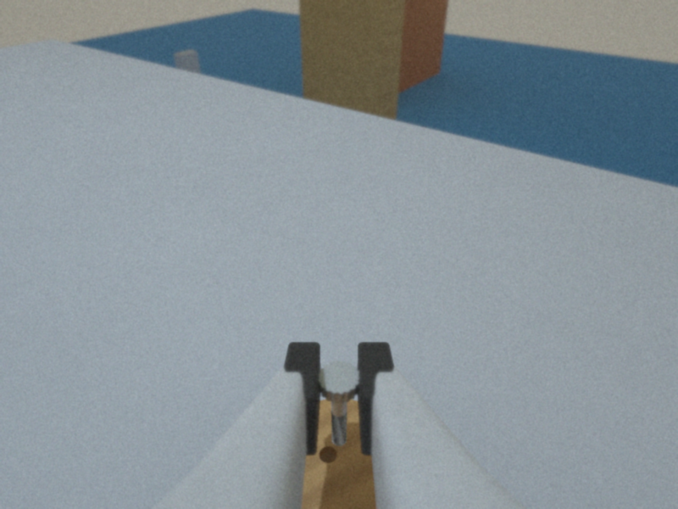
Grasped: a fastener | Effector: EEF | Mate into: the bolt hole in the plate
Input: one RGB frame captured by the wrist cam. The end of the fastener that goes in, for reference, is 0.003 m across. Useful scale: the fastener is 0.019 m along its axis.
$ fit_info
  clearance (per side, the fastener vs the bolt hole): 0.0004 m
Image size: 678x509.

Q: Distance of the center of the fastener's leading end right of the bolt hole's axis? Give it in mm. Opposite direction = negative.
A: 2.2
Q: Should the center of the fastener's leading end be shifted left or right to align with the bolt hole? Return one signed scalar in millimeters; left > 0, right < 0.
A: 2.2
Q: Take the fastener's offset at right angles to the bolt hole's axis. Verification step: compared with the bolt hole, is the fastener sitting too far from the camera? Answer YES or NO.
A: NO
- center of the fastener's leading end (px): (339, 439)
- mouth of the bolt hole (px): (328, 454)
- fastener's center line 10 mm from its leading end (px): (339, 407)
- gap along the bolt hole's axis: 7.1 mm
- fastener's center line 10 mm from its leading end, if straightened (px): (339, 407)
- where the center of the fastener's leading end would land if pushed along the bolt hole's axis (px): (339, 459)
